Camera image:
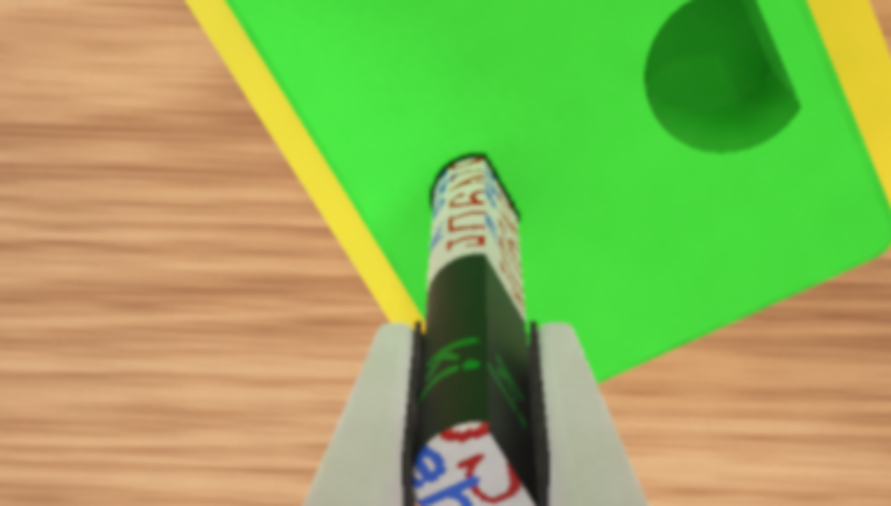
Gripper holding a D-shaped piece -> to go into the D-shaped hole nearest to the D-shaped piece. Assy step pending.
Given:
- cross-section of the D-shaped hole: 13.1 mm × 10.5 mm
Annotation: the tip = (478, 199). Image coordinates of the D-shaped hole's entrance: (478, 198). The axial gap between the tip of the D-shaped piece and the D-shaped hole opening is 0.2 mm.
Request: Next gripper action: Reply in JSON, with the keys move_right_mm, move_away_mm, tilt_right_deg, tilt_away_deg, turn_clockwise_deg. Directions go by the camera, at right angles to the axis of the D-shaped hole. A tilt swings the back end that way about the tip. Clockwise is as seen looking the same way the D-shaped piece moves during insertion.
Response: {"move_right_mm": 0.0, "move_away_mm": -0.1, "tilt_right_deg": 0, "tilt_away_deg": 0, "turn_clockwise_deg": 0}

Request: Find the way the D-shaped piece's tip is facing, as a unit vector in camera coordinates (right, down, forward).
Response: [0.00, -0.45, 0.89]

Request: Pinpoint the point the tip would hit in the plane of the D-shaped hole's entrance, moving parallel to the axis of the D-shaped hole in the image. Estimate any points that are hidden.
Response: (478, 199)

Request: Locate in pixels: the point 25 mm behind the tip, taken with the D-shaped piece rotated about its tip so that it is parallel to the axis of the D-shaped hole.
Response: (478, 276)
